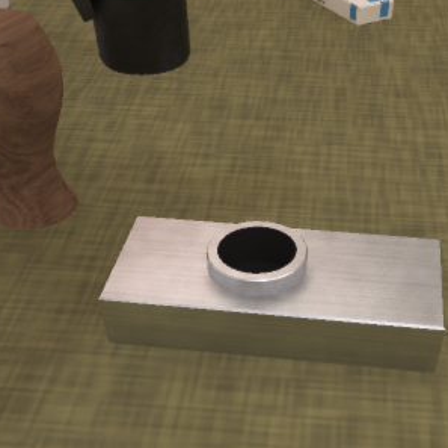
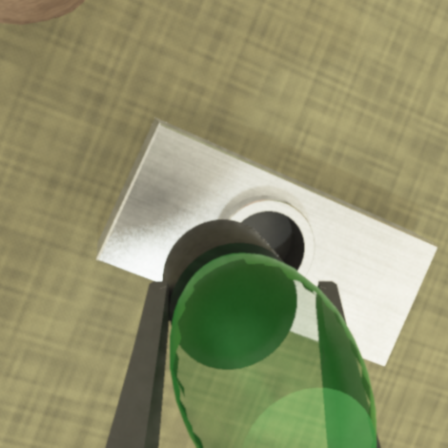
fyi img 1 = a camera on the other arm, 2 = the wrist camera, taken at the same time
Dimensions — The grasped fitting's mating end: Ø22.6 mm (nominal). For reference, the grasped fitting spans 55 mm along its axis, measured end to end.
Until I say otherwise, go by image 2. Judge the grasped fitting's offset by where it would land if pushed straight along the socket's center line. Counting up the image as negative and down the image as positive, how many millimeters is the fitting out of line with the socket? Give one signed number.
-14 mm

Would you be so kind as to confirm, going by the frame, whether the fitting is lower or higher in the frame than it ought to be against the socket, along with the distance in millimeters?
Higher, 14 mm

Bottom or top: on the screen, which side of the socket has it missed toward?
top

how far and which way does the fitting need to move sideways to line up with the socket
24 mm right

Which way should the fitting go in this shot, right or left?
It should go right.

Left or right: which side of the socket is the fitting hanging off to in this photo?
left
